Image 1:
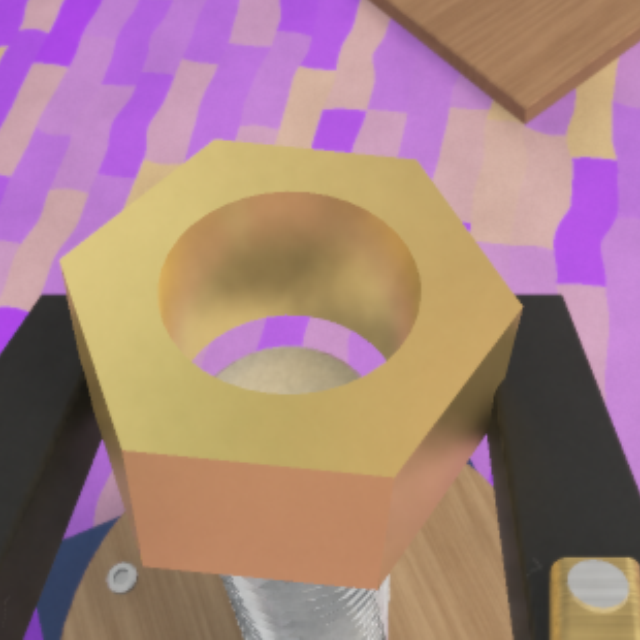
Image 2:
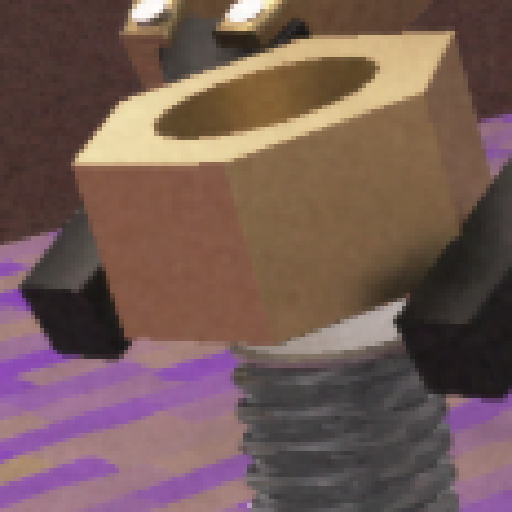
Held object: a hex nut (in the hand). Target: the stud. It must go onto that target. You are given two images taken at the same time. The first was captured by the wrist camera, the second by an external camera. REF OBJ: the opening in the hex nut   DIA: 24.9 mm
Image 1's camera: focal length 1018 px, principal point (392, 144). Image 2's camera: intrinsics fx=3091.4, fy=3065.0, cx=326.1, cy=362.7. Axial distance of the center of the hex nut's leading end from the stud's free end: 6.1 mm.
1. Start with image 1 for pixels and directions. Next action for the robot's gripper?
Swing the hex nut's rear end 6.0° to the left and 6.5° toward the viewer, pivoting on its leading end. Move the hex nut 1.2 mm to the left. Then slide it straight on.
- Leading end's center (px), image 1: (289, 406)
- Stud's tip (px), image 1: (282, 433)
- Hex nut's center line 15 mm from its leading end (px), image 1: (290, 319)
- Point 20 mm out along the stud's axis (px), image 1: (266, 344)
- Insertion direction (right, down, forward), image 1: [0.00, 0.65, 0.76]
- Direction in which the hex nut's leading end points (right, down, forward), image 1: [-0.08, 0.74, 0.66]
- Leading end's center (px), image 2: (315, 271)
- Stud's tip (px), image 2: (331, 325)
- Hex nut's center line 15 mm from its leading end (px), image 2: (279, 143)
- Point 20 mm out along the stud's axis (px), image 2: (310, 148)
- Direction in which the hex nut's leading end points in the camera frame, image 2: [0.26, 0.91, 0.33]
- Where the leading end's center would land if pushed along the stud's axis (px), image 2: (322, 325)
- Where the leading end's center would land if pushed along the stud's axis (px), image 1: (293, 430)
